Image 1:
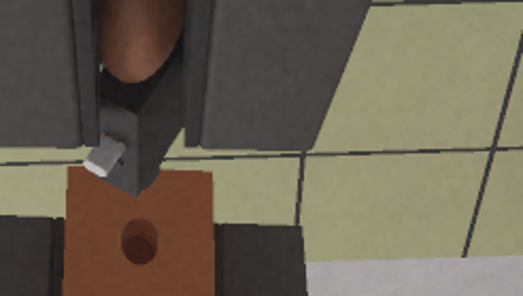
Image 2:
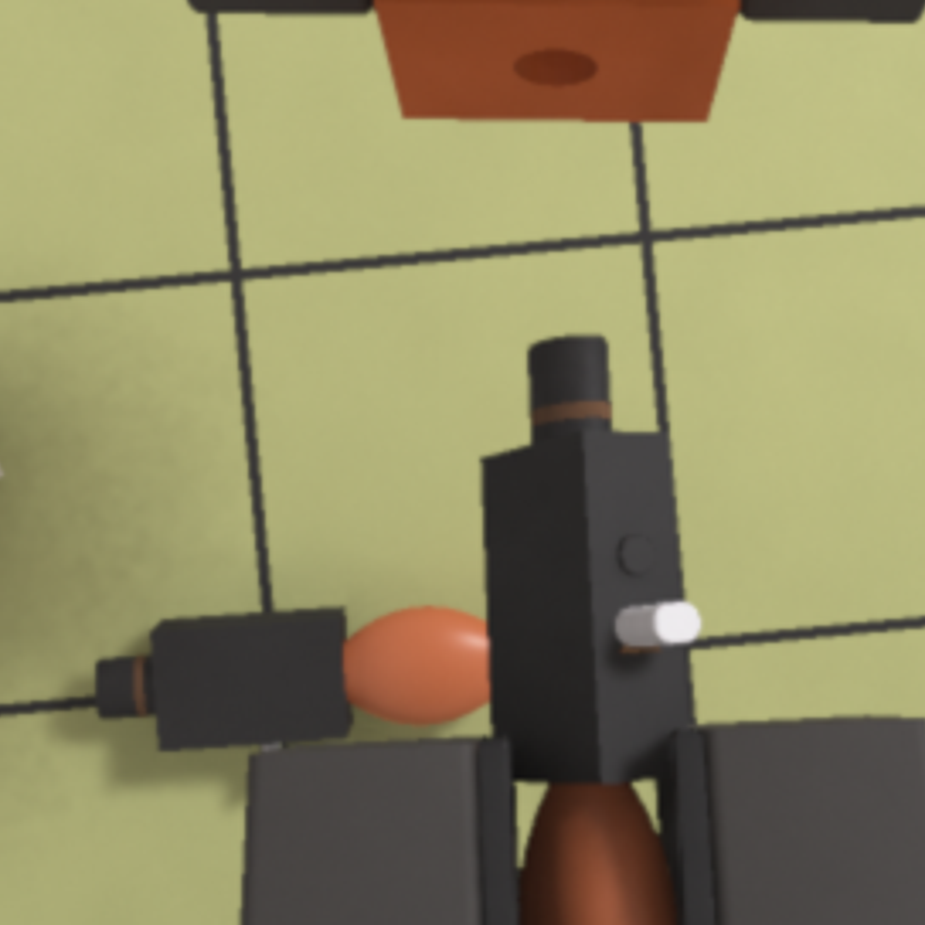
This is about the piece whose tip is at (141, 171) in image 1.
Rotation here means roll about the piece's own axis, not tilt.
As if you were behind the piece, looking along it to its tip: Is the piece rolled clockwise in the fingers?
Yes

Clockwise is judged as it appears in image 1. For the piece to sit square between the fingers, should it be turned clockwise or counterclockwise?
Counterclockwise
